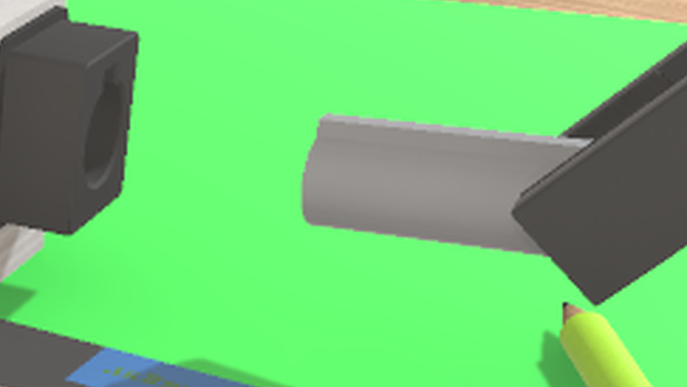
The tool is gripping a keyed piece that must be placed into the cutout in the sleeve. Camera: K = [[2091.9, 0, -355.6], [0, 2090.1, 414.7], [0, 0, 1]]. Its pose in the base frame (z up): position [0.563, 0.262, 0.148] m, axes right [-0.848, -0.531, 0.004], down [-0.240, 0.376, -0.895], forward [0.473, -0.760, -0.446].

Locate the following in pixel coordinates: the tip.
[318, 177]

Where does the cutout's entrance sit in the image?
[105, 133]

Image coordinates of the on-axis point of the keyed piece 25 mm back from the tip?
[484, 197]

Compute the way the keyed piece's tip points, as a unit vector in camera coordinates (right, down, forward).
[-0.80, -0.18, 0.58]

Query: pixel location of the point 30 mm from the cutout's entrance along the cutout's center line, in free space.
[289, 167]

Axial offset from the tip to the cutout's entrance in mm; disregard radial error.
34.0 mm

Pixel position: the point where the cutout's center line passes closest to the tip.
[315, 172]

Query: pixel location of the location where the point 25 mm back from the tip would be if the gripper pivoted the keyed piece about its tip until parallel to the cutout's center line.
[485, 208]

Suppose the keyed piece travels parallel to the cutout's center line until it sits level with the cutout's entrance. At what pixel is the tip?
[110, 138]

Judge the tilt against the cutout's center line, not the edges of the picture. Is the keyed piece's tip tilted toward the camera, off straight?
No.

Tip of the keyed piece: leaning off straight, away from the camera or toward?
Away

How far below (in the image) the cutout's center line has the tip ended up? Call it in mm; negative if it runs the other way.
0.7

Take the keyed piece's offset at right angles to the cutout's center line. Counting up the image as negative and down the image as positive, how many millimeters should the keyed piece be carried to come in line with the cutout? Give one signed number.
-0.7 mm

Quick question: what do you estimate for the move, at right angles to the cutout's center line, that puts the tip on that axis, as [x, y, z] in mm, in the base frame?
[0.0, 2.5, 1.6]

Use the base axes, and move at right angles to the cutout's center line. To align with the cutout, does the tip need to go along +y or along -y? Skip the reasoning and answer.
+y

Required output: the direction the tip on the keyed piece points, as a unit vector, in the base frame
[0.99, -0.08, -0.10]

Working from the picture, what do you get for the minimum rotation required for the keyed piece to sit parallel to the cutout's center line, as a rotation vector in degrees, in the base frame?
[0, -5, 5]

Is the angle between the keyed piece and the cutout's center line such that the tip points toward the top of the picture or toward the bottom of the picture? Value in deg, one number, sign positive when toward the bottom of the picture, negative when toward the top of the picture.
4

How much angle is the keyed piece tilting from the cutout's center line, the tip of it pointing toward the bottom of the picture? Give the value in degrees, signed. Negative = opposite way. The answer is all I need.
4

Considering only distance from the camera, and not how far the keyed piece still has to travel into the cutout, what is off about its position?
It is too far from the camera

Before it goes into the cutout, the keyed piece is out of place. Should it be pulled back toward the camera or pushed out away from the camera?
Pulled back
